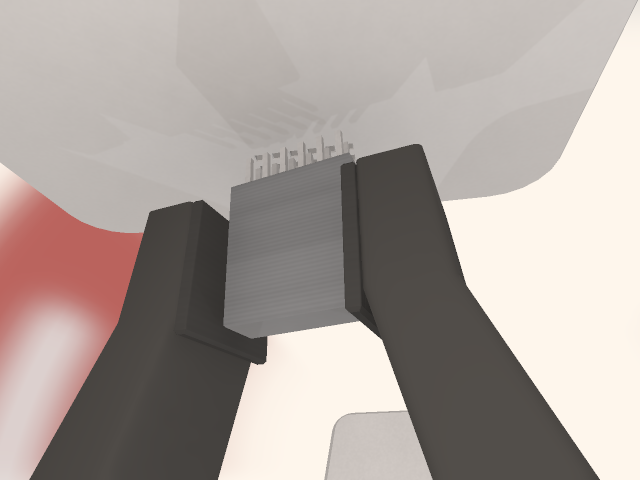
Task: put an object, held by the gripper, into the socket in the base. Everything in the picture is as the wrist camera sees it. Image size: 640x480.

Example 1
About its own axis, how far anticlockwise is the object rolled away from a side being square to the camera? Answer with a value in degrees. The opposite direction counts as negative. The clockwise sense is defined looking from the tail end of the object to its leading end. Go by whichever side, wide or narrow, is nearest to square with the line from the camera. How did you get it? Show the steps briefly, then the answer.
Across its leading end, its midline runs from (252, 165) to (344, 137)
Square to the camera, that would run from (245, 153) to (347, 150)
So it's rolled about 24° anticlockwise
Answer: 24
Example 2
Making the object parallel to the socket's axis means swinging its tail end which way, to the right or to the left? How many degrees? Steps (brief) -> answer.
Leading end at (296, 151)
30 mm back along its center line: (301, 310)
If it were straight, that would be at (295, 311)
The difference has a component of 5.4 px to the right
At about 6.66 px/mm, that's 5.4 / 6.66 = 0.8 mm
Its tail end leans asin(0.8 / 30) = 2° that way, so its leading end points to the left
Answer: 2 deg left
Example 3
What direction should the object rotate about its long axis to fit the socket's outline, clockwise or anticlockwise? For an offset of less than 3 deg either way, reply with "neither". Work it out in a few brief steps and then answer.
Across its leading end, its midline runs from (252, 165) to (344, 137)
Matched to the socket, that would run from (247, 159) to (347, 144)
So it's rolled about 13° anticlockwise
Answer: clockwise
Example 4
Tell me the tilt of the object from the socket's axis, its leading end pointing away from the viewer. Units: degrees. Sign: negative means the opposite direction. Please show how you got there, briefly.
If it were straight, the object would be seen about 52° from end-on
It's seen about 52° from end-on
Its tail end leans 52 - 52 = 0°
Answer: 0
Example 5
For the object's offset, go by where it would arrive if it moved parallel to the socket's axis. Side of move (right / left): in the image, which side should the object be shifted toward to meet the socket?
Right
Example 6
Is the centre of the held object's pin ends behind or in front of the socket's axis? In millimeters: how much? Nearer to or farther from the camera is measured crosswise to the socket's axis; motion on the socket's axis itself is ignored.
5.9 mm in front
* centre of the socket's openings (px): (305, 158)
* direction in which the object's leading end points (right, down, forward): [-0.04, -0.88, 0.47]
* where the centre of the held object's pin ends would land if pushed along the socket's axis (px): (296, 138)
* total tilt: 2 deg
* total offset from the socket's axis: 6.1 mm
